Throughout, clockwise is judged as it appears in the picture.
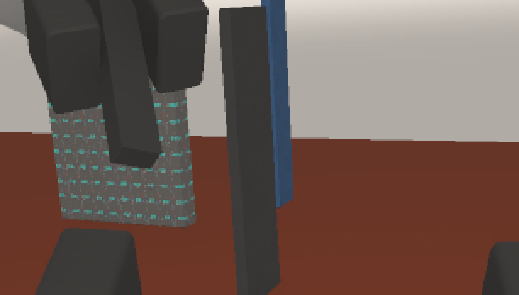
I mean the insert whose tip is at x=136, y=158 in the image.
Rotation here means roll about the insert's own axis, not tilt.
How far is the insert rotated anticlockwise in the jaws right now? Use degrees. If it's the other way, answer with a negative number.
-20

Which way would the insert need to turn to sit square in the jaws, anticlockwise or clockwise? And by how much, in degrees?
Anticlockwise, 20°
